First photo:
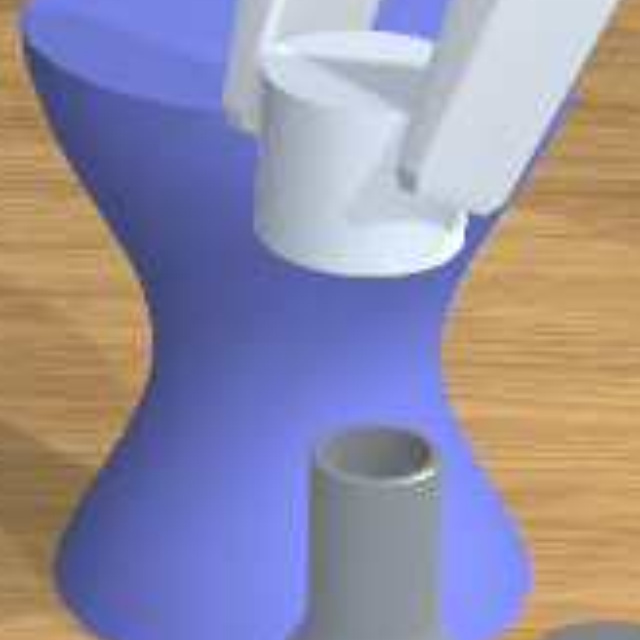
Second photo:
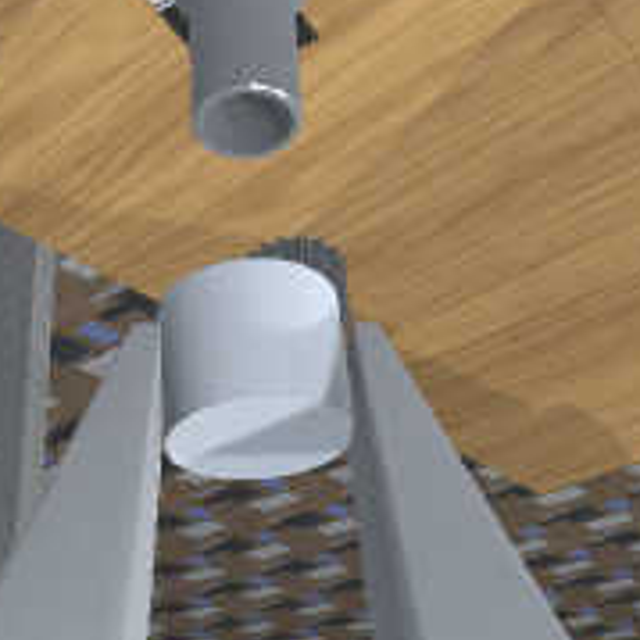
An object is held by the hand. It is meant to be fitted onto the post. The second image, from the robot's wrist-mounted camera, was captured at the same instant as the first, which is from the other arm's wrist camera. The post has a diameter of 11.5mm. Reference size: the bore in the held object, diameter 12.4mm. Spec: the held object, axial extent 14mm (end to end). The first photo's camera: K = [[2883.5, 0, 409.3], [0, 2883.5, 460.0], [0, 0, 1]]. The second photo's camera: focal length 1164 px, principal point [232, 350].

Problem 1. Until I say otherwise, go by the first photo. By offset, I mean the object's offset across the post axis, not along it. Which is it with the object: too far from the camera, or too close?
Too close to the camera, 1.2 mm.

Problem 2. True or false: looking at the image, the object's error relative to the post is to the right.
False

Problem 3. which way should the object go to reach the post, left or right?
right

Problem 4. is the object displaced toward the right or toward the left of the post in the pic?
toward the left

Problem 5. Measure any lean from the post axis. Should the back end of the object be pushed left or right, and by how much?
Left, 2°

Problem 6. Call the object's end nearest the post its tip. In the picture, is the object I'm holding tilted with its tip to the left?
Yes

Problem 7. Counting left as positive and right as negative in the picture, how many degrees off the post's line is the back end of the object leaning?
-2°
